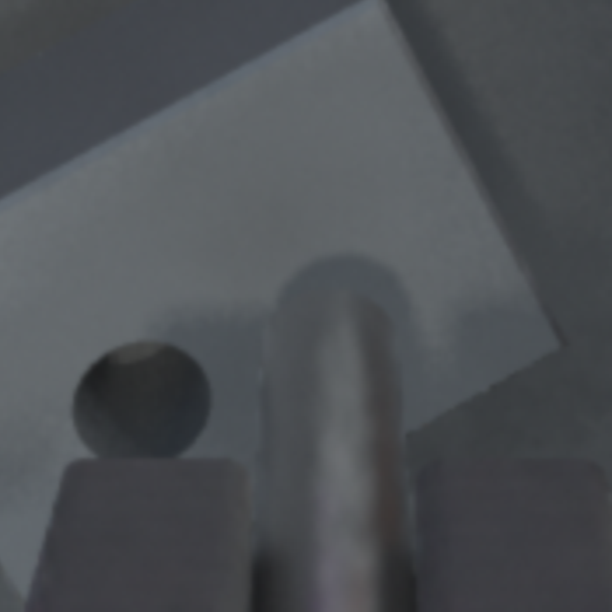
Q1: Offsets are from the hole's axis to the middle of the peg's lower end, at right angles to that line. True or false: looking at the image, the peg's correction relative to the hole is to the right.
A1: False
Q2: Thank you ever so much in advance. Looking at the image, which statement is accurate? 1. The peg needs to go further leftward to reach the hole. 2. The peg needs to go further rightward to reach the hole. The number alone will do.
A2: 1
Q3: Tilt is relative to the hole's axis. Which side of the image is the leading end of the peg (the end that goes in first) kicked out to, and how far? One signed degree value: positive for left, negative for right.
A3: -10.6°
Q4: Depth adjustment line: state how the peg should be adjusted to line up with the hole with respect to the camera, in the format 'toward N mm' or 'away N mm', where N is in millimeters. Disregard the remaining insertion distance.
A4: away 4.9 mm
